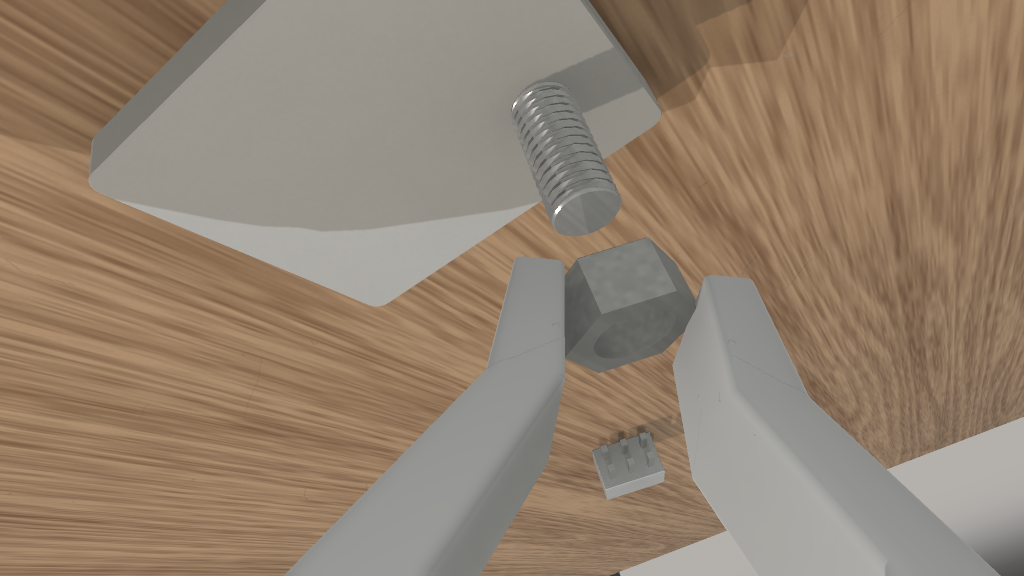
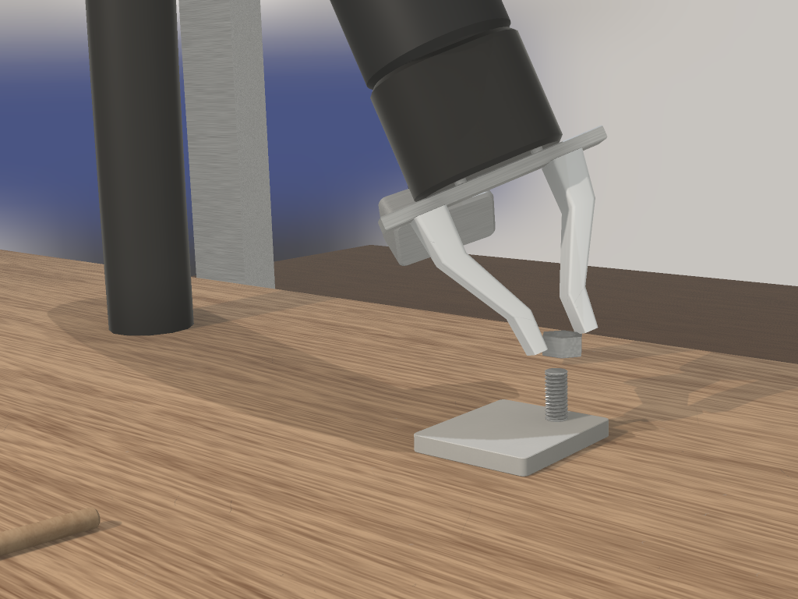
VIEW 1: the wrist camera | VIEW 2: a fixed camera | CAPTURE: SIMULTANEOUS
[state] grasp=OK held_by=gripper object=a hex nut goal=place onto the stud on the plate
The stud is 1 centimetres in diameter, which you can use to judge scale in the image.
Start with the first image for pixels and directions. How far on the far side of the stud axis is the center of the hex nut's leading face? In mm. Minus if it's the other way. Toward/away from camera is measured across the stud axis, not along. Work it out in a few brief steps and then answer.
The first image: leading end at (609, 281), stud at (587, 214)
The second image: leading end at (562, 354), stud at (556, 370)
Let g be the gap along the axis, d the offset away from the first image's camera, and s the offset to the right in the first image
s ≈ -0.7 mm
In the first image it looks 9.3 mm out along the axis: 0.82 g + 0.57 d = 9.3
In the second image it looks 6.9 mm out along the axis: 0.97 g - 0.18 d + 0.16 s = 6.9
Solving: g = 8.1 mm, d = 4.7 mm
So: 4.7
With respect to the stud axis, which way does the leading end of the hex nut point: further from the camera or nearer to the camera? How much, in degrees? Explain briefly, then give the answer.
If it were straight, the hex nut would be seen about 61° from end-on
It's seen about 61° from end-on
Its tail end leans 61 - 61 = 0°
So: 0°
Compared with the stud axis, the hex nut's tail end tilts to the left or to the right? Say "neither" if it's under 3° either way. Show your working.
Leading end at (609, 281)
10 mm back along its center line: (639, 345)
If it were straight, that would be at (636, 346)
The difference has a component of 2.8 px to the right
At about 8.13 px/mm, that's 2.8 / 8.13 = 0.3 mm
Its tail end leans asin(0.3 / 10) = 2° that way, so its leading end points to the left
So: neither
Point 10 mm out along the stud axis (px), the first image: (613, 275)
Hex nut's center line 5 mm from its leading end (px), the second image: (562, 342)
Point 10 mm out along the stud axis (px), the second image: (556, 347)
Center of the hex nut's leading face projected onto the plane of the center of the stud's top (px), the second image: (562, 372)
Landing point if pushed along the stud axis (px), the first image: (589, 234)
